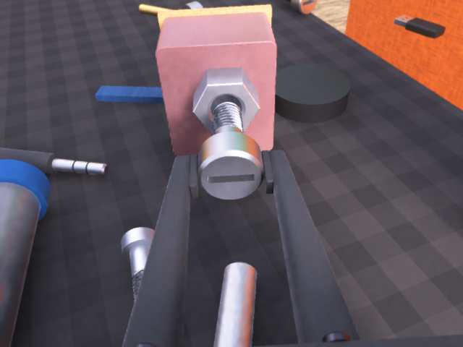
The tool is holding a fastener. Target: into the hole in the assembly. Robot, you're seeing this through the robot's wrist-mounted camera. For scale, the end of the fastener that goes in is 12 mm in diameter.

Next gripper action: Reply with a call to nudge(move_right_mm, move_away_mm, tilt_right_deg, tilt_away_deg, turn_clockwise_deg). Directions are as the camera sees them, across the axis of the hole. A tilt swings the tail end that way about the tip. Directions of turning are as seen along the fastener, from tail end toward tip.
nudge(-0.2, 0.0, 0, 0, 0)
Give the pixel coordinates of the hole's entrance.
(226, 110)
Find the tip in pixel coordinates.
(227, 113)
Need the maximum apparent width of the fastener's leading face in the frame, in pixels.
28 px
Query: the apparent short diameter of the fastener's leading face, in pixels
23 px
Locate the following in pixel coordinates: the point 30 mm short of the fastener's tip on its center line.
(230, 160)
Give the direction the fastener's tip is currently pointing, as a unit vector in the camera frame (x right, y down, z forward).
[-0.04, -0.68, 0.73]
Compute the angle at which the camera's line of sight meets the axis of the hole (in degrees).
33.0°
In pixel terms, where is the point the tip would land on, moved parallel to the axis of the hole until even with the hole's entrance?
(227, 110)
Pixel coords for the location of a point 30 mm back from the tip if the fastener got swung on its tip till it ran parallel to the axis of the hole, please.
(229, 160)
